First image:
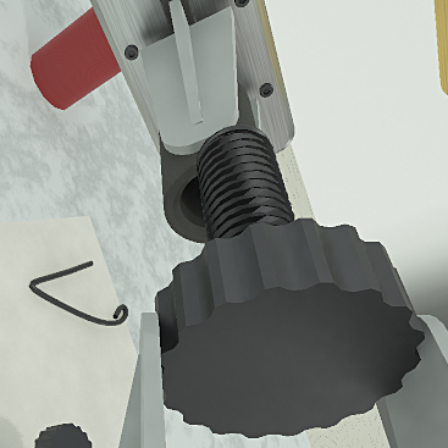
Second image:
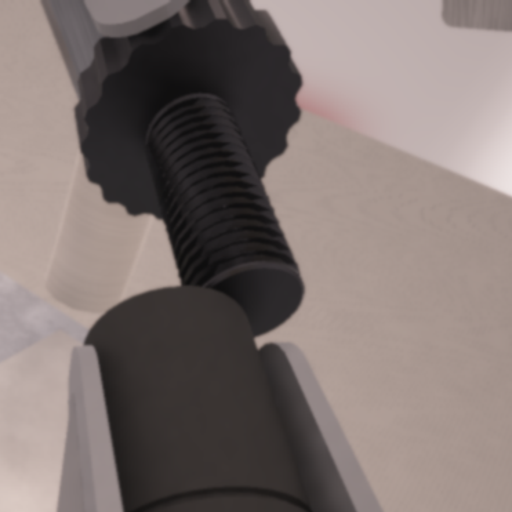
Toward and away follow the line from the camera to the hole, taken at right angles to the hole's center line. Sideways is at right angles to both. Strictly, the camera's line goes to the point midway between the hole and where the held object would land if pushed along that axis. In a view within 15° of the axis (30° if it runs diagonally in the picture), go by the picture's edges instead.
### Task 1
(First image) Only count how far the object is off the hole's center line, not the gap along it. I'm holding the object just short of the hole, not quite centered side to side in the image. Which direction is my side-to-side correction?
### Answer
Leftward.

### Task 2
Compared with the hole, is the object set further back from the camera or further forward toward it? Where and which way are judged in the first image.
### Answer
Further forward

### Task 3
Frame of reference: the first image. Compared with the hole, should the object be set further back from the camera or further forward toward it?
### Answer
Further back
